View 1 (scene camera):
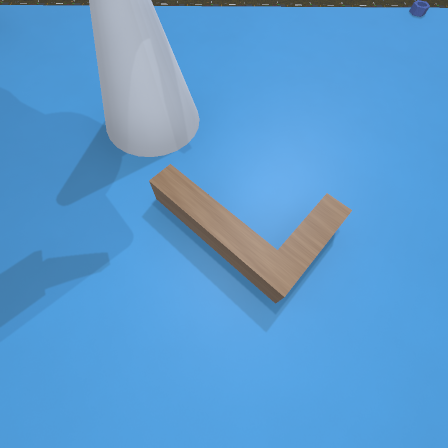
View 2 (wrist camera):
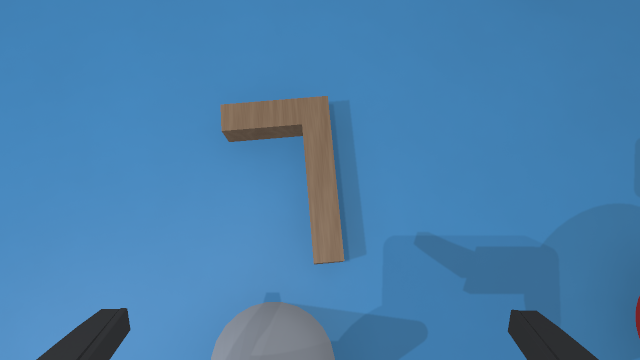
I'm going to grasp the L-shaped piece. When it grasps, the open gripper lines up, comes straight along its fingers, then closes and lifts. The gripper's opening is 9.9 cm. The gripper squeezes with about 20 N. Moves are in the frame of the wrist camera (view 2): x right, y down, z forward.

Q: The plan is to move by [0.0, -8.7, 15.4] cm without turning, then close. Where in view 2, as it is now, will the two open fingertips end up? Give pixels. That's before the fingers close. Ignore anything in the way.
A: [242, 100] and [397, 101]

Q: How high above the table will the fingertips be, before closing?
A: 3.1 cm

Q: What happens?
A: The fingers miss it, and close on air.
